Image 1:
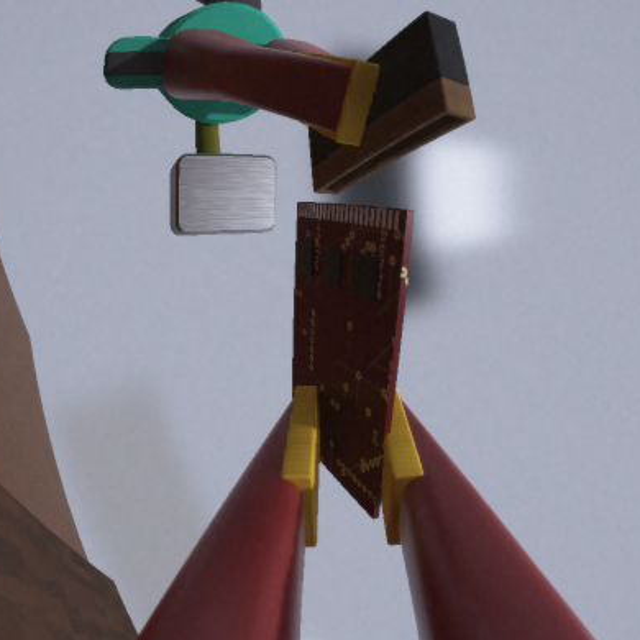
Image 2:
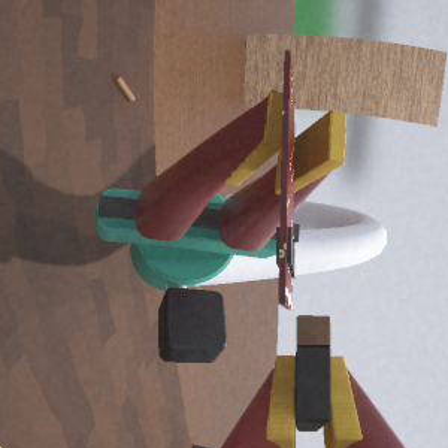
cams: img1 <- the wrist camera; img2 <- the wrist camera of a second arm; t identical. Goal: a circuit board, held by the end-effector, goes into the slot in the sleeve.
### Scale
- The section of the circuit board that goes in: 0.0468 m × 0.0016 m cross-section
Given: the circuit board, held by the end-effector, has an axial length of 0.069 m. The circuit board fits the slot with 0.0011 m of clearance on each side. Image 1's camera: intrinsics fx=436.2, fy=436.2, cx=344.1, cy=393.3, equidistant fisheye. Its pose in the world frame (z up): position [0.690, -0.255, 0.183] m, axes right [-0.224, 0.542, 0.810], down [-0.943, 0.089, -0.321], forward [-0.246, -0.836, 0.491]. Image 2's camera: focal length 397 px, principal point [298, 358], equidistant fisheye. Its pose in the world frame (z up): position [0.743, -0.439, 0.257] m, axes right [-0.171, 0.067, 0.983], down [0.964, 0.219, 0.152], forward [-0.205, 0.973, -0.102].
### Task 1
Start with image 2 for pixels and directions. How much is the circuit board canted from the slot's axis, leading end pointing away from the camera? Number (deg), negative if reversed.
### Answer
18

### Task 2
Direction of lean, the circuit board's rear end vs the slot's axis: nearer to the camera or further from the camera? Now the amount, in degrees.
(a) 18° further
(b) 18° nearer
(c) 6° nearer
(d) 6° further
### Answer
b

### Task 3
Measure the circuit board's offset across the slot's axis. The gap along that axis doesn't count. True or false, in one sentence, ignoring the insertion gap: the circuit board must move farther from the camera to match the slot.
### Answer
True, it must move farther from the camera.

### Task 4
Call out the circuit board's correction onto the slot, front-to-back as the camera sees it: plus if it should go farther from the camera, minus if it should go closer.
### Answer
+5.5 mm

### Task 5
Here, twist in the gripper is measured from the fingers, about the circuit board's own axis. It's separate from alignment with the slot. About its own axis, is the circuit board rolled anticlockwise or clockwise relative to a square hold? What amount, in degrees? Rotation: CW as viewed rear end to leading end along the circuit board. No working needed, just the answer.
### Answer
clockwise, 28°
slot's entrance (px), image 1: [379, 160]
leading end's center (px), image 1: [344, 203]
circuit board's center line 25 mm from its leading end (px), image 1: [337, 311]
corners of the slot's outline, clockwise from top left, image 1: [322, 191], [447, 116], [462, 120], [335, 192]
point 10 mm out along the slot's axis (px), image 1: [384, 202]
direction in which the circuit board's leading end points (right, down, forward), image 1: [0.06, -0.90, -0.43]
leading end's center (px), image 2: [286, 307]
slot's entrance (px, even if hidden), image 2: [310, 344]
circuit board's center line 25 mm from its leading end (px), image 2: [287, 221]
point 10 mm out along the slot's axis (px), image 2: [310, 311]
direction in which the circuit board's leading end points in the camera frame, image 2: [-0.01, 1.00, 0.09]
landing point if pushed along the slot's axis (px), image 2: [286, 339]
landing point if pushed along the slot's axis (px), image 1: [340, 165]
